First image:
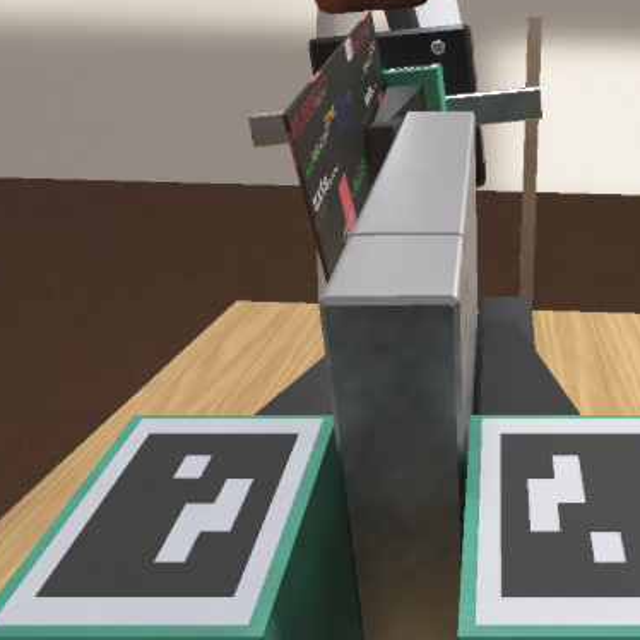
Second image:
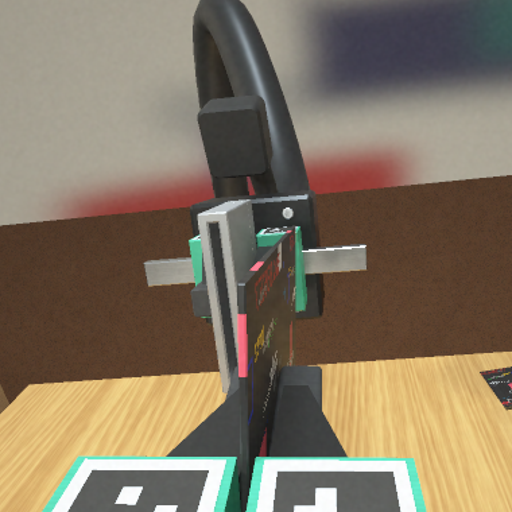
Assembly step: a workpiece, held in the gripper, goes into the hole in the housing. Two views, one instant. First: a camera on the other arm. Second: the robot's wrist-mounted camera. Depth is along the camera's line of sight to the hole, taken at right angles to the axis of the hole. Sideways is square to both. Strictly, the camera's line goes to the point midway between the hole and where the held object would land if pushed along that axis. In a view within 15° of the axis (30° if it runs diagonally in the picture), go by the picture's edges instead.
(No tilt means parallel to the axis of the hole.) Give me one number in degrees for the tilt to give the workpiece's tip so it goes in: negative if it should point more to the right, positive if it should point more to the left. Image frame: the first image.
+3°
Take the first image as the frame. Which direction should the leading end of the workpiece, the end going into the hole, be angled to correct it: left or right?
left
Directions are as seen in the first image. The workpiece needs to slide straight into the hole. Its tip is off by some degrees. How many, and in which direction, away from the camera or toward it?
4 degrees, away from the camera.
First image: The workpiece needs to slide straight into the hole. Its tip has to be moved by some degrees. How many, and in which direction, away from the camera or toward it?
4 degrees, toward the camera.
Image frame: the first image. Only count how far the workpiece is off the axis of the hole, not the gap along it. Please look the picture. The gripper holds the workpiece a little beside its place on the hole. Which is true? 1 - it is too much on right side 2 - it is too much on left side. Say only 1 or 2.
2
